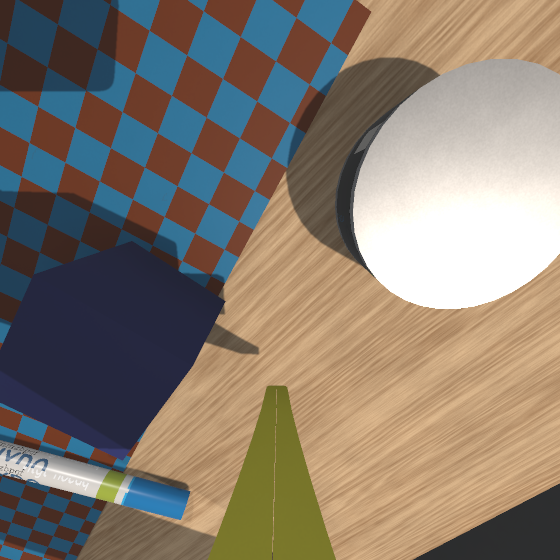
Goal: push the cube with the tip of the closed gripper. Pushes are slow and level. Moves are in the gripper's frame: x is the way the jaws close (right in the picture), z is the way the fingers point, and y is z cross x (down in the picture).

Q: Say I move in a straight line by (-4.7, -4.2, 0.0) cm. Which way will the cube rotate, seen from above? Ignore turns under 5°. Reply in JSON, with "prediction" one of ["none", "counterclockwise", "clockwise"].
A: {"prediction": "counterclockwise"}
